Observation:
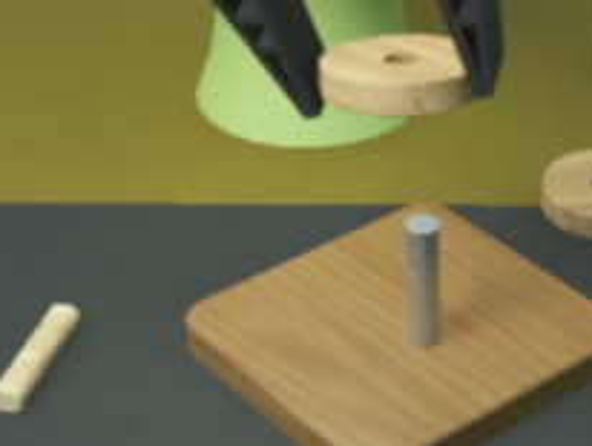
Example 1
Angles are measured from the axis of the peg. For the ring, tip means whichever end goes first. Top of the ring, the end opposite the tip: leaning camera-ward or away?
Away

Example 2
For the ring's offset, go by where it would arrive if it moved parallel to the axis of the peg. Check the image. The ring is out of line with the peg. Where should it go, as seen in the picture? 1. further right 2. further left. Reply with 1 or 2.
1

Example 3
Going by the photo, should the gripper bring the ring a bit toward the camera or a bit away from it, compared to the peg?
A bit away from the camera, 4 mm.

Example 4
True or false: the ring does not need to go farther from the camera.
False

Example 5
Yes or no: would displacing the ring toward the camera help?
No
